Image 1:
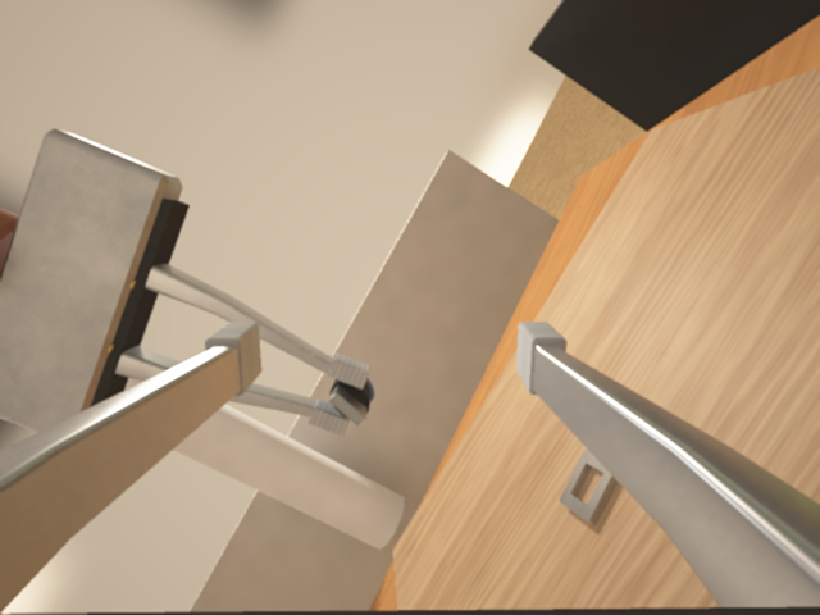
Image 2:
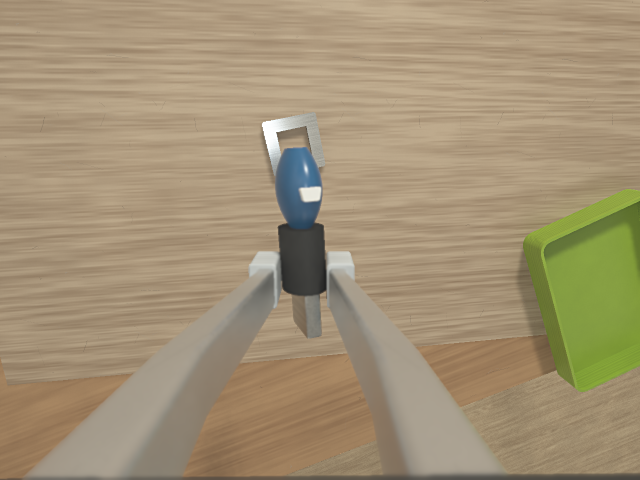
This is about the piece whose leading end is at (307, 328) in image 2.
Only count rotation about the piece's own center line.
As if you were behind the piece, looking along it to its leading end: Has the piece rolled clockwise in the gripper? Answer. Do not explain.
no
